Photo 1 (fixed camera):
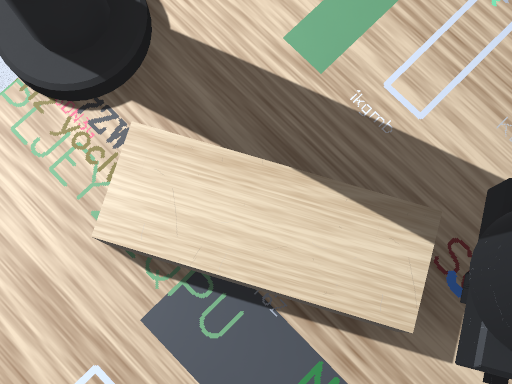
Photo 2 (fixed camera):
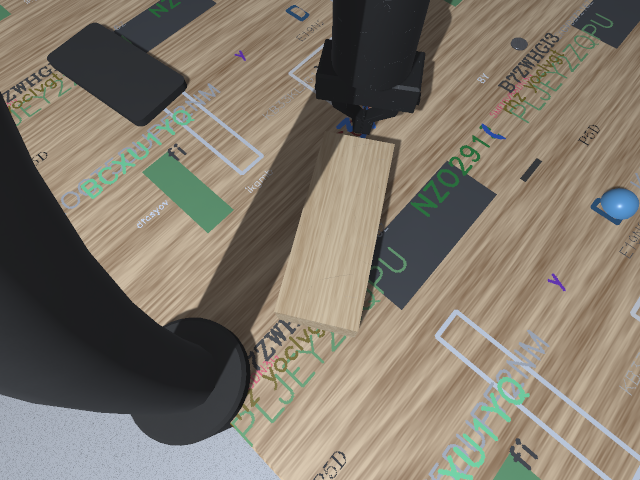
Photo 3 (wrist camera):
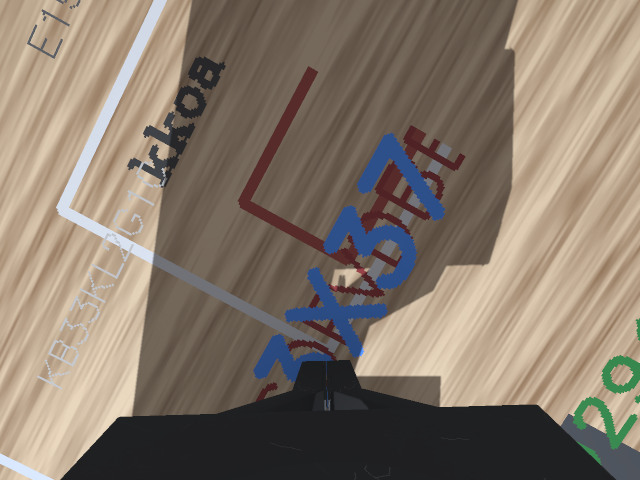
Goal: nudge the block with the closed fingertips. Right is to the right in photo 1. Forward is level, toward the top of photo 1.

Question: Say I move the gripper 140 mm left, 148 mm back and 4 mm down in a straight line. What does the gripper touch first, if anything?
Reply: The block
